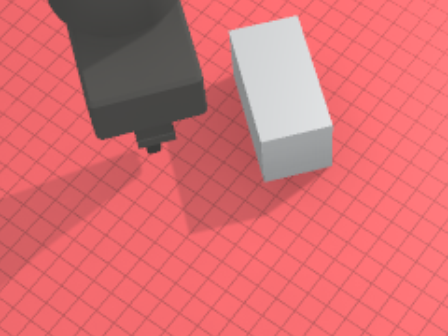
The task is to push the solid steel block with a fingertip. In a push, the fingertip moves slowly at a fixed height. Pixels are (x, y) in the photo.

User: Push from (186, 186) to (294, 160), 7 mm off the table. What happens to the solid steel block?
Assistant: It slides, and turns counterclockwise by about 30° (seen from above).
